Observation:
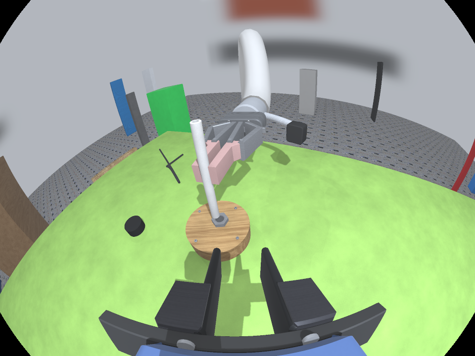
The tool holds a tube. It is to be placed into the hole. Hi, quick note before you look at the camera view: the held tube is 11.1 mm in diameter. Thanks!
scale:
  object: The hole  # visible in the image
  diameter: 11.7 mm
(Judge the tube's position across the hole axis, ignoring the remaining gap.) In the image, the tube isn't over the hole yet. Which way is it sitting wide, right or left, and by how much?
Left, 4.1 mm
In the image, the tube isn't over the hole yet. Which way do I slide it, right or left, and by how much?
Right, 4.1 mm
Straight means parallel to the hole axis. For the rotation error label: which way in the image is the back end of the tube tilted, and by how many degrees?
Right, 2°
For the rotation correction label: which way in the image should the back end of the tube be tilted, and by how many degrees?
Left, 2°
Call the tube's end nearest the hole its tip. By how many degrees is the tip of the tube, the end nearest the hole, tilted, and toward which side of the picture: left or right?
2° to the left
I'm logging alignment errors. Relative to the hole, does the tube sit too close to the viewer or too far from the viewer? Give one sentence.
It sits too far from the viewer.
